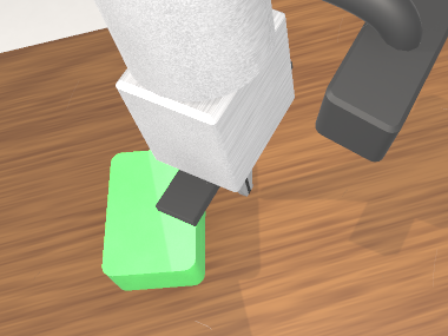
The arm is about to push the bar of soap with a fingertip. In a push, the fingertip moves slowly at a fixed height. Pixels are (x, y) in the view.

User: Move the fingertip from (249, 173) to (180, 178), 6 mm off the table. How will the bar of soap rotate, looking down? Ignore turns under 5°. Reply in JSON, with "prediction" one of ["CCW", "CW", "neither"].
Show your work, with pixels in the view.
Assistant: In the view, it goes mostly left.
The center of mass is at (157, 218). Projected to the push's height, it's at (160, 222).
The push's line passes above the center of mass.
Pushing left, above the center of mass, turns it counterclockwise.
Answer: {"prediction": "CCW"}
